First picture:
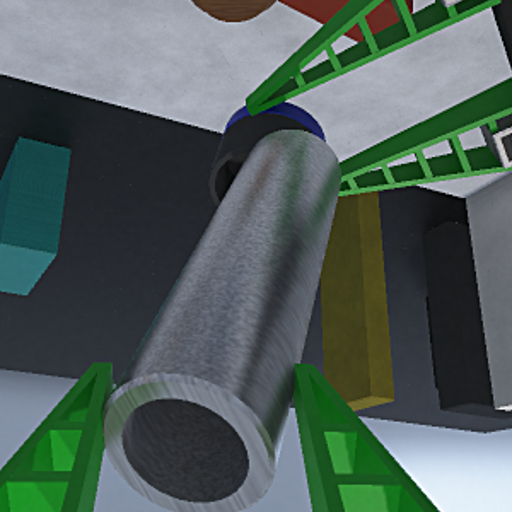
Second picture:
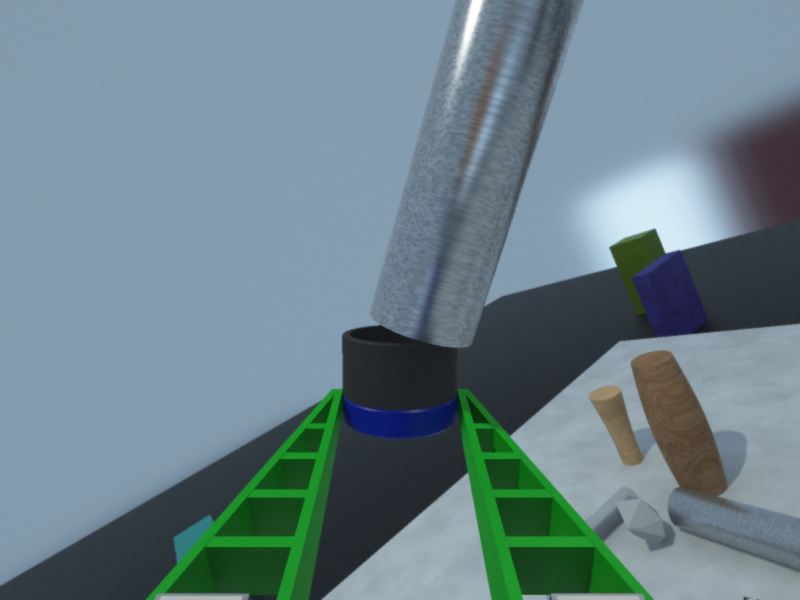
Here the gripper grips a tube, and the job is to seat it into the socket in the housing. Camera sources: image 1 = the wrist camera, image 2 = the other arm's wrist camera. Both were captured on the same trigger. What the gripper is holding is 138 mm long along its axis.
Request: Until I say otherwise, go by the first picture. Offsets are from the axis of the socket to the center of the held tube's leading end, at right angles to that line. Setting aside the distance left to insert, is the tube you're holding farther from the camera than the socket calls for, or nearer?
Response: Nearer
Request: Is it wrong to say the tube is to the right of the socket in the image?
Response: No
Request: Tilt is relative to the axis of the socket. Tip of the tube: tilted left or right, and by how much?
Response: Right by 4°
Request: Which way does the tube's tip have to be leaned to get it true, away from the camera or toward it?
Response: Toward
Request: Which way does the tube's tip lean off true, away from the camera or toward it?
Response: Away
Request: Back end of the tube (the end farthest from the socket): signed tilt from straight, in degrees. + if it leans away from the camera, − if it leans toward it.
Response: -16°
